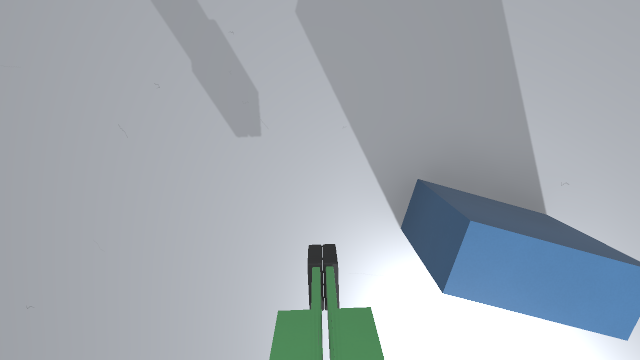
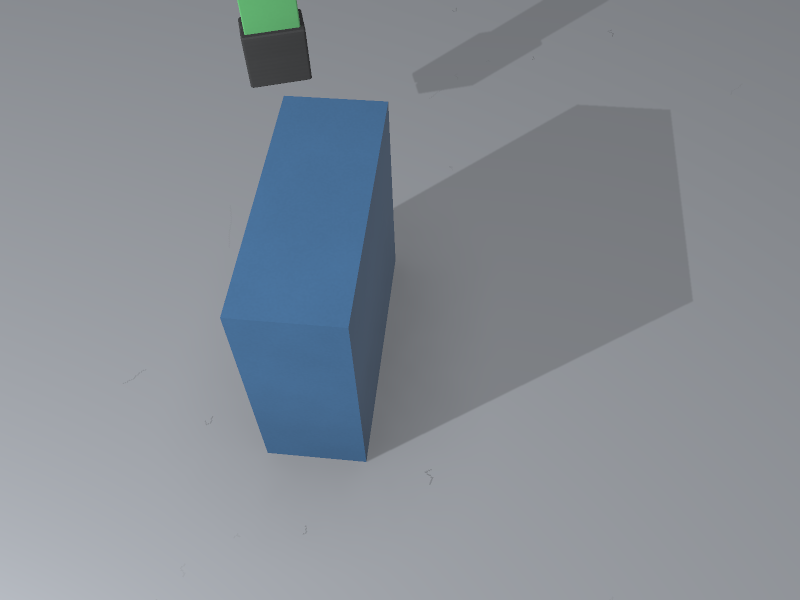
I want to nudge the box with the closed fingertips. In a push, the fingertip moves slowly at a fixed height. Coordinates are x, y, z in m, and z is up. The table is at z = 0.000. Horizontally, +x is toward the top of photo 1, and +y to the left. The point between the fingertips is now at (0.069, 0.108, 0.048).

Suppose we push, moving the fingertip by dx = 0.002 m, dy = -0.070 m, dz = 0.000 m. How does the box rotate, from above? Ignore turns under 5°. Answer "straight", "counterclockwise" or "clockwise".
straight
